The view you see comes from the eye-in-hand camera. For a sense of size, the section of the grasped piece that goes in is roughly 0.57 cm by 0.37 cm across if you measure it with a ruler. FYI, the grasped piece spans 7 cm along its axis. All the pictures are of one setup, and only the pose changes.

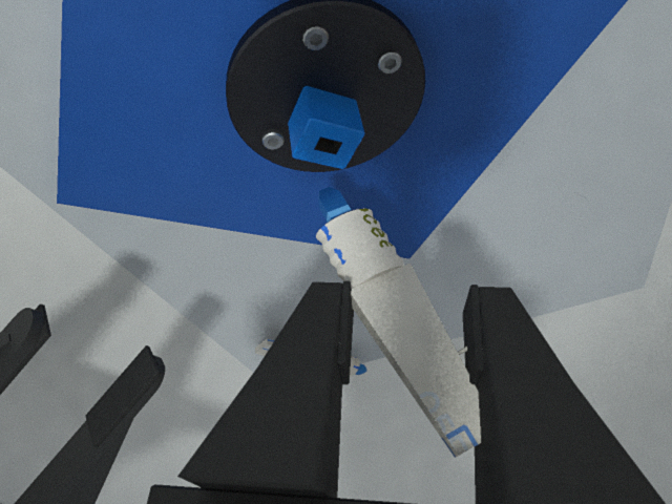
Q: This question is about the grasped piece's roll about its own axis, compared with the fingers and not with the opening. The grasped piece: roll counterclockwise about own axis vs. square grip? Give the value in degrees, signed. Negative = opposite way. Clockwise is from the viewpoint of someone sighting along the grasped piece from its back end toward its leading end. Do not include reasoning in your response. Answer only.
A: -11
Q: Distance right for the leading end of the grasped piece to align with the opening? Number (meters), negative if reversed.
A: 0.0032
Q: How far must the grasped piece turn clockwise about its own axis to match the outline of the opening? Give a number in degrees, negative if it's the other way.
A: 22
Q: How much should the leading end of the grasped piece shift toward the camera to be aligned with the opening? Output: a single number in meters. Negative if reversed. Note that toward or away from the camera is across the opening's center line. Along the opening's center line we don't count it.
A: 0.0061
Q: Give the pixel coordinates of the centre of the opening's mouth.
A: (328, 145)
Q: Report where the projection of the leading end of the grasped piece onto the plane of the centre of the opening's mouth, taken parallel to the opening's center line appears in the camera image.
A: (319, 165)

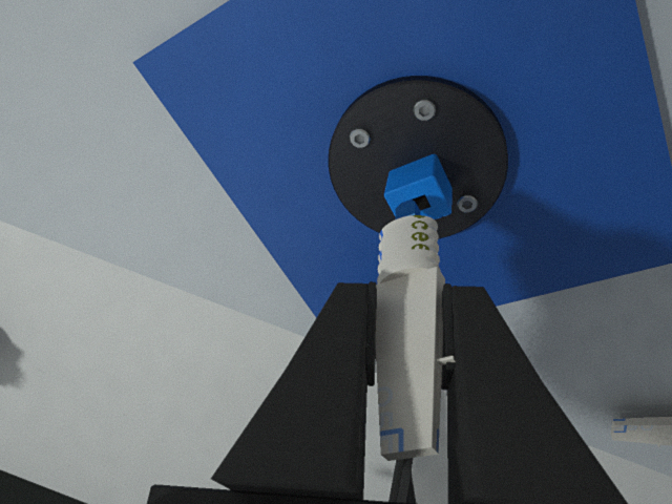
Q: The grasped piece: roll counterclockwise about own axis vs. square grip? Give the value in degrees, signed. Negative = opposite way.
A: 27
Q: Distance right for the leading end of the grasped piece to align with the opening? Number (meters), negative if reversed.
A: 0.0027
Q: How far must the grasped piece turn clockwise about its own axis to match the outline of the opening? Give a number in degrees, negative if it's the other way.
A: 0
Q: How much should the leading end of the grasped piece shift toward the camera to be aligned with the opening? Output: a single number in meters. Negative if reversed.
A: -0.0030
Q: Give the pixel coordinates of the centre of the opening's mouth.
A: (417, 204)
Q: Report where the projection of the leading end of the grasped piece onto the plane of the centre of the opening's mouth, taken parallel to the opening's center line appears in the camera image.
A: (409, 194)

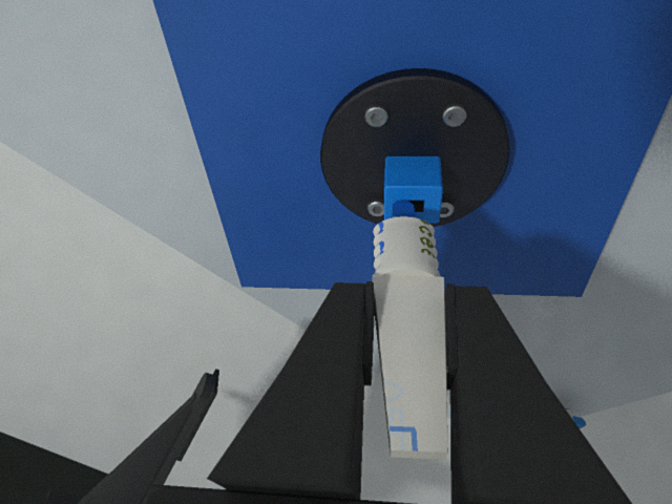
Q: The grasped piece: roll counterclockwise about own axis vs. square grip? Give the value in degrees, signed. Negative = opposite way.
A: -4
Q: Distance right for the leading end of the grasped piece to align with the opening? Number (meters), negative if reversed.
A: 0.0029
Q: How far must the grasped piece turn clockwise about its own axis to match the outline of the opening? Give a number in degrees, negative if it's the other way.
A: -4
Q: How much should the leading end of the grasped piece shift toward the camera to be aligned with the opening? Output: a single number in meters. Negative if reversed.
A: -0.0013
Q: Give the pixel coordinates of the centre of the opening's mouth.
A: (412, 206)
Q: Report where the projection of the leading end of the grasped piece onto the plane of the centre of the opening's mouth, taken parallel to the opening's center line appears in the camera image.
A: (401, 202)

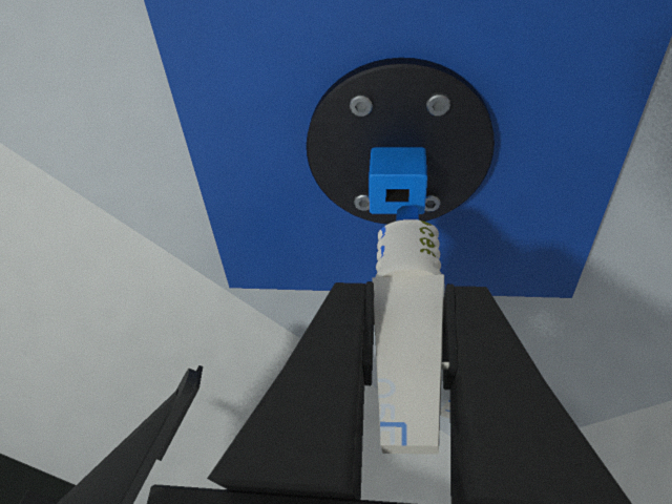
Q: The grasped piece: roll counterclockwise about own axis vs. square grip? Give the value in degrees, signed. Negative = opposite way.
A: 6
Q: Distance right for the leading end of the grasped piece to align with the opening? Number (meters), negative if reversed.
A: -0.0028
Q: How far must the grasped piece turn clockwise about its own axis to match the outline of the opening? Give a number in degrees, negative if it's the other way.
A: 6
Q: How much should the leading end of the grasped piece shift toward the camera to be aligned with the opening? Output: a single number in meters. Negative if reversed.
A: 0.0033
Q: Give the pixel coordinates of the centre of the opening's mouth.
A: (397, 195)
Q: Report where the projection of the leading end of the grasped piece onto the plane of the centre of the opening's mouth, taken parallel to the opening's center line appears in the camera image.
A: (407, 205)

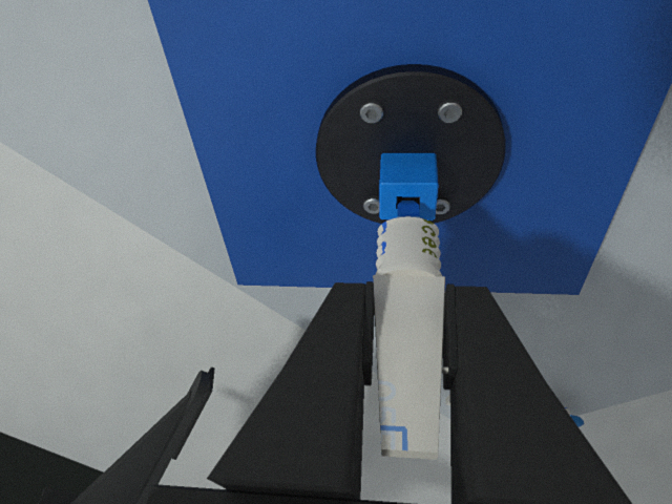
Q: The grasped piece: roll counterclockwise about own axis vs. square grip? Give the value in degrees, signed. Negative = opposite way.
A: 0
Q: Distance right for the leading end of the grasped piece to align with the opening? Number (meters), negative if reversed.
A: 0.0000
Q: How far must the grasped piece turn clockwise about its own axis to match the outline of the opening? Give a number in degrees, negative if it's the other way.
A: 0
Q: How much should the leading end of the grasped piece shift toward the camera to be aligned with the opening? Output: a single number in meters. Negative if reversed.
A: 0.0000
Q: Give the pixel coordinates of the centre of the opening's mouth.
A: (407, 202)
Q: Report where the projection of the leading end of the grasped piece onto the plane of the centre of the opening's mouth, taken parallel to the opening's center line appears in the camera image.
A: (407, 202)

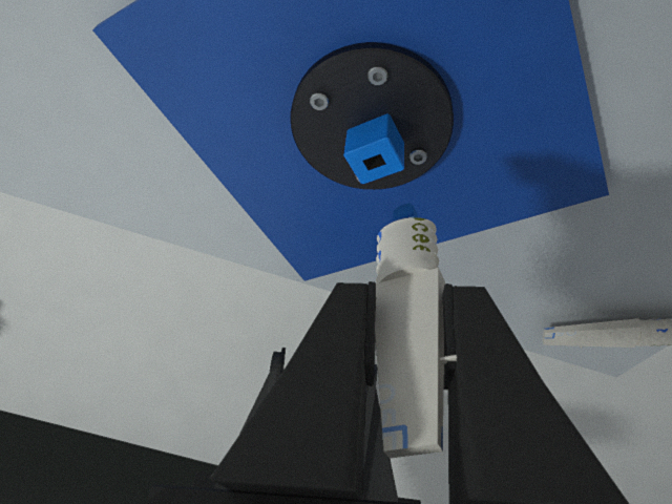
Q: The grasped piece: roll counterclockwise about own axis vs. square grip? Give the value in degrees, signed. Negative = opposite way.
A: 22
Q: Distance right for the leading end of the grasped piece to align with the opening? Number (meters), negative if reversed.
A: -0.0096
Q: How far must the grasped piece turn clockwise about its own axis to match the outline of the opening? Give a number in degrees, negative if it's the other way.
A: -2
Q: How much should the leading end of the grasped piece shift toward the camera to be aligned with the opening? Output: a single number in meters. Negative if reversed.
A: -0.0042
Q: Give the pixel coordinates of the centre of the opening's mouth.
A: (374, 162)
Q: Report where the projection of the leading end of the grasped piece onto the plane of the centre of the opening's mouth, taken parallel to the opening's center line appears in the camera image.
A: (405, 151)

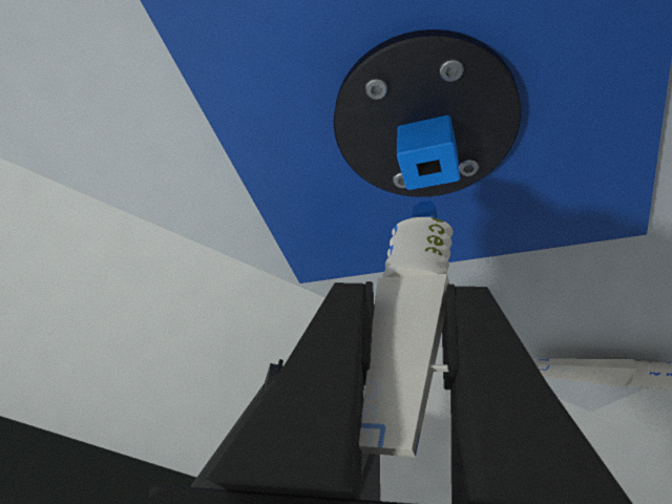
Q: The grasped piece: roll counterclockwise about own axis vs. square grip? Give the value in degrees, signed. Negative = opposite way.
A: 16
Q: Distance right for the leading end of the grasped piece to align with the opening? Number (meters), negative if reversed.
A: 0.0011
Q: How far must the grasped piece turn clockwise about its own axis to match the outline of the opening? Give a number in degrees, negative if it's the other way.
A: 2
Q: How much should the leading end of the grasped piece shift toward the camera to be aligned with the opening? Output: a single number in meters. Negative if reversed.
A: 0.0046
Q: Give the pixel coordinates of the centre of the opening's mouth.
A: (428, 168)
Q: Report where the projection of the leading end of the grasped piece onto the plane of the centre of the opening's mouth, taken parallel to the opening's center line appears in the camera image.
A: (425, 181)

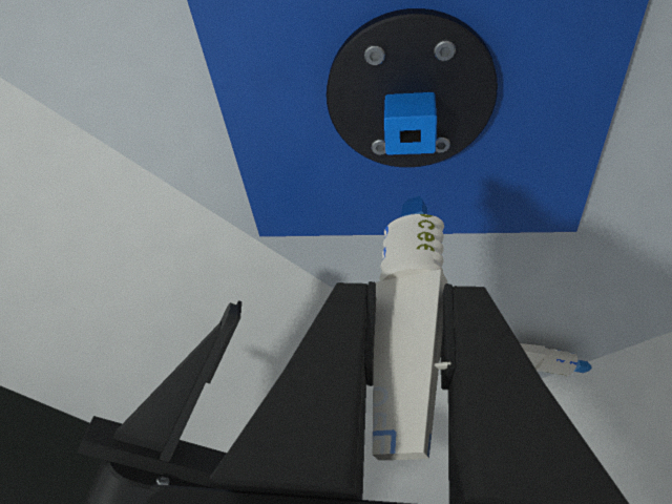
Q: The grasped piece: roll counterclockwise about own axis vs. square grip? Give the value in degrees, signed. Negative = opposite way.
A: 24
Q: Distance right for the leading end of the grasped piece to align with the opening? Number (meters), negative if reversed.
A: -0.0011
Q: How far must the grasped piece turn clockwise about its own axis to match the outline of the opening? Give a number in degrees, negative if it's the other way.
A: 21
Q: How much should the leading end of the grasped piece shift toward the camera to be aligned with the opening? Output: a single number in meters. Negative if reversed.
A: 0.0018
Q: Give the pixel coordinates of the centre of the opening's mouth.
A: (410, 136)
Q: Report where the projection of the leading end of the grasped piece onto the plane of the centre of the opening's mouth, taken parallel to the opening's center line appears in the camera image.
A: (414, 141)
